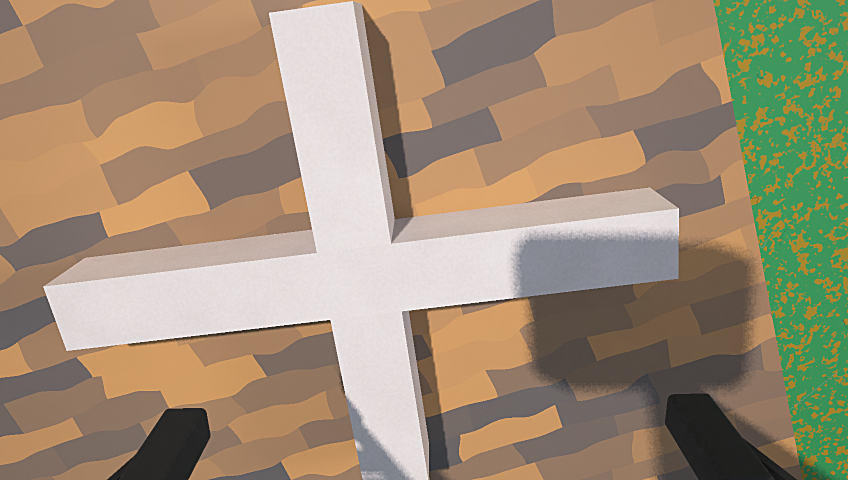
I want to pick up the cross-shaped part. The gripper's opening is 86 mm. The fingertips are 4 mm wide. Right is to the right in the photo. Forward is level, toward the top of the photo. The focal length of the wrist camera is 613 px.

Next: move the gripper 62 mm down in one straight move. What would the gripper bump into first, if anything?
The cross-shaped part

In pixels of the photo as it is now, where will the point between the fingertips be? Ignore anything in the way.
(432, 283)
